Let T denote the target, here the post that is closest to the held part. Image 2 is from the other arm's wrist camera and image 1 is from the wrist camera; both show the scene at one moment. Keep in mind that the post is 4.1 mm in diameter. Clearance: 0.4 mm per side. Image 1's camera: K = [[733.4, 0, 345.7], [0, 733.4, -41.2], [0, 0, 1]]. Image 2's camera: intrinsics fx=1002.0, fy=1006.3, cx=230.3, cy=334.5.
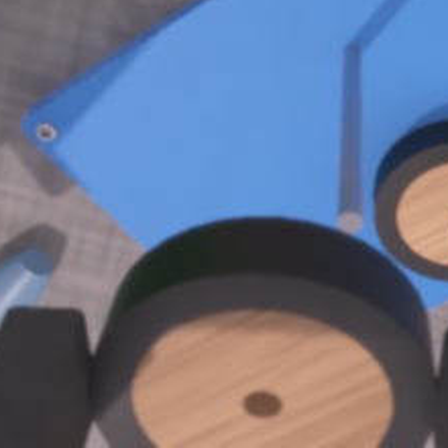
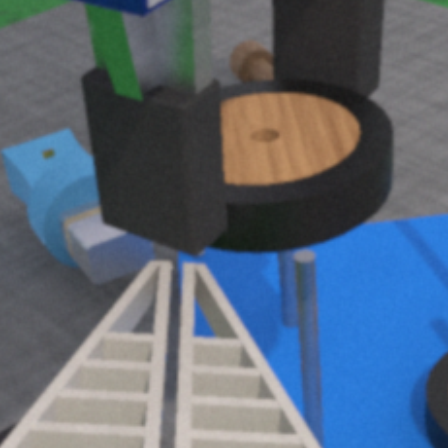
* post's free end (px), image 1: x=350, y=222
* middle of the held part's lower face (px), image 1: x=271, y=335
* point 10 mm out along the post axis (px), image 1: x=349, y=272
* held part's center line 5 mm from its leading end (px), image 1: x=266, y=369
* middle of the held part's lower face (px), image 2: x=269, y=186
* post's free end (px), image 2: x=304, y=255
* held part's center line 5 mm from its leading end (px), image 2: x=266, y=160
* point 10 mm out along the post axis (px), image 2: x=301, y=211
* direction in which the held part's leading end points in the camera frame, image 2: [0.09, 0.77, 0.63]
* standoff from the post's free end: 0.0211 m
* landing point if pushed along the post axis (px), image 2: x=276, y=284
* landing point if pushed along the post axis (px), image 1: x=285, y=219
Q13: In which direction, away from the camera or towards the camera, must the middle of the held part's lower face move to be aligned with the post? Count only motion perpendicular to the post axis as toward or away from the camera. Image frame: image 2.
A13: away
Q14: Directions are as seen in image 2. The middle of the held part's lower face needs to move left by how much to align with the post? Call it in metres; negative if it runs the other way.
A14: -0.0055
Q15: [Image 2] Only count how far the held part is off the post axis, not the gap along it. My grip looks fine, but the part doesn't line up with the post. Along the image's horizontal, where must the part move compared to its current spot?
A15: To the right of it.
